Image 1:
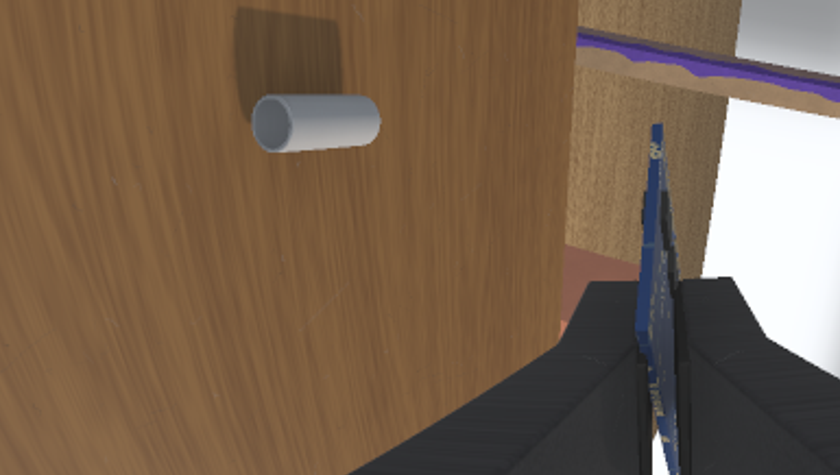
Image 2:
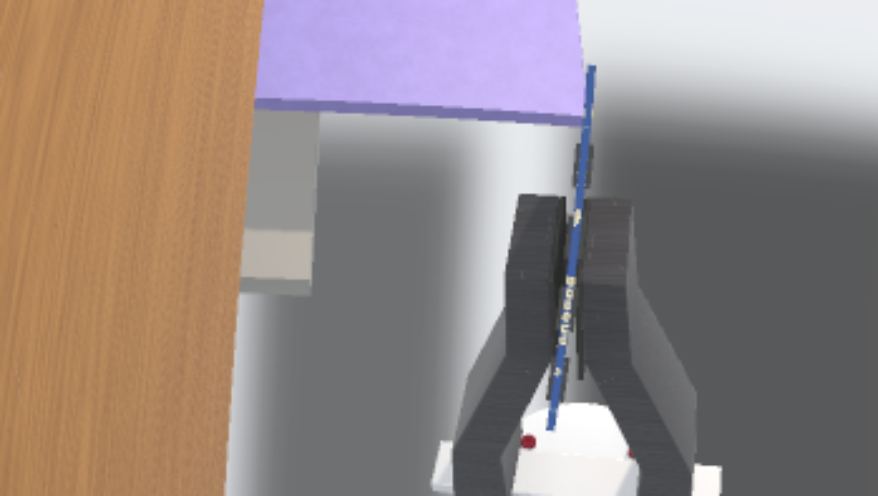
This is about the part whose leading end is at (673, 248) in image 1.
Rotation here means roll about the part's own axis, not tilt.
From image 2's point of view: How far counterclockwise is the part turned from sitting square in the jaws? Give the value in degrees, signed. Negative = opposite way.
-4
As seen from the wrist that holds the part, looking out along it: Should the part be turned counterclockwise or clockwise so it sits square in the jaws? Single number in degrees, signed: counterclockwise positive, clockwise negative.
-4
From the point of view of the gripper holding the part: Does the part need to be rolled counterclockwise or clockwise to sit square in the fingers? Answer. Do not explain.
Clockwise
